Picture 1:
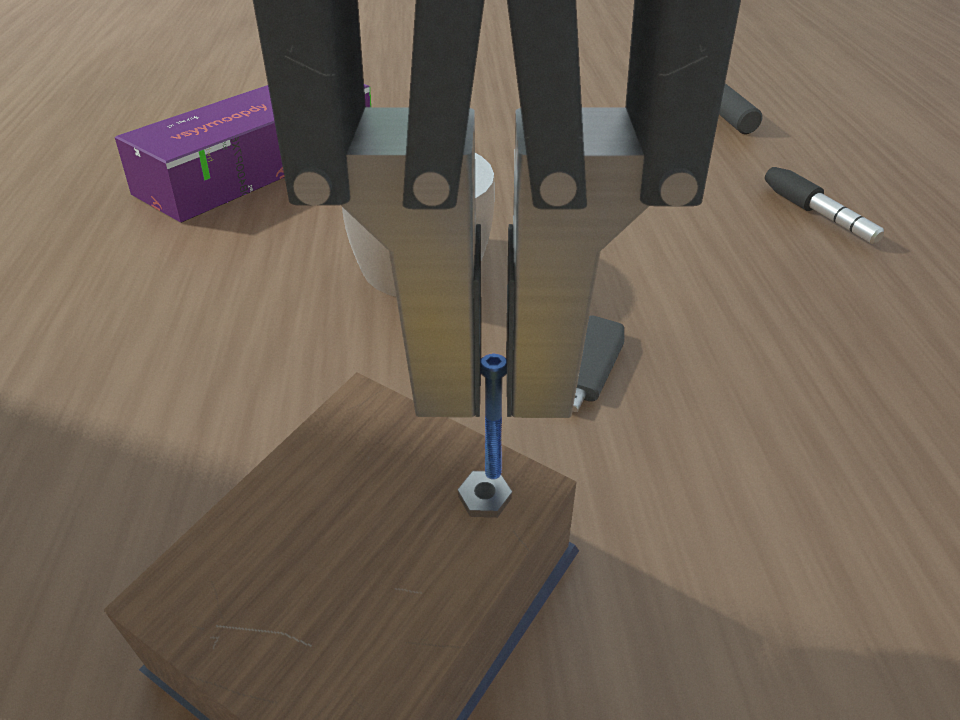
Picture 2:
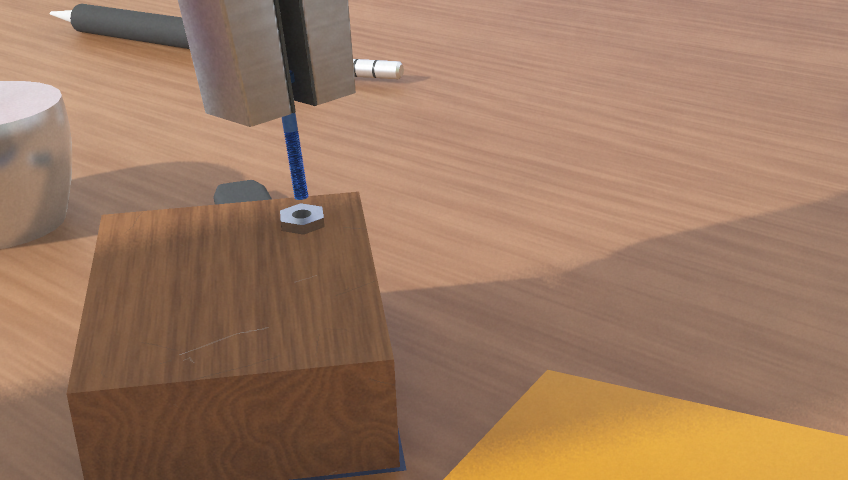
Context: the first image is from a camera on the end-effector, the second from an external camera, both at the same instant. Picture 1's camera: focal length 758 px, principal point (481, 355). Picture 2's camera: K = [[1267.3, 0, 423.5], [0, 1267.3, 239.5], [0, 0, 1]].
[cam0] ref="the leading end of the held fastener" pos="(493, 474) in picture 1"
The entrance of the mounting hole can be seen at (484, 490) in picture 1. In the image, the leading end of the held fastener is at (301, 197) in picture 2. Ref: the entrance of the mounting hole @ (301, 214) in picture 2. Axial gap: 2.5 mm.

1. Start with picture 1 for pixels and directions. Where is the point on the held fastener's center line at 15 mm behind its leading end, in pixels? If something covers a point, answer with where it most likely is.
(493, 413)
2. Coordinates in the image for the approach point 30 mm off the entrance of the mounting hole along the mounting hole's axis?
(483, 378)
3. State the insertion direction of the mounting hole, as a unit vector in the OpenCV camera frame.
[0.01, 0.71, 0.70]
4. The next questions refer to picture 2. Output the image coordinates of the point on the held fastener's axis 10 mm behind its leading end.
(294, 151)
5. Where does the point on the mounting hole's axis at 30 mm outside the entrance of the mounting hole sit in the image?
(289, 75)
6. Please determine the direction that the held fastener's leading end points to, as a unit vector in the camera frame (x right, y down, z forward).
[0.11, 0.92, 0.38]
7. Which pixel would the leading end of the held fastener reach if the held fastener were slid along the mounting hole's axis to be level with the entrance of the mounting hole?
(302, 208)
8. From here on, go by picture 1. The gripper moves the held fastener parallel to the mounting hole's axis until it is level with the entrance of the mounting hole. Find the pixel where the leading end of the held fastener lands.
(493, 482)
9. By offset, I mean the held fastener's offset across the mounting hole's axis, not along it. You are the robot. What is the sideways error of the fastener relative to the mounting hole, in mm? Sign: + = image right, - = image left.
+1.6 mm
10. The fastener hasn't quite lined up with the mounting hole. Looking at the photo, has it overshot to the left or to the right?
It has overshot to the right.
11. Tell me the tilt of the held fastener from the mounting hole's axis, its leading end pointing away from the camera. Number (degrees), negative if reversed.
-7
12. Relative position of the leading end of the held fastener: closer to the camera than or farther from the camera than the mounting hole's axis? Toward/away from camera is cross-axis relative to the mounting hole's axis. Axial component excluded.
Farther
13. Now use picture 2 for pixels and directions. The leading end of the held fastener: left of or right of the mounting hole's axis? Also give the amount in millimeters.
0.3 mm right
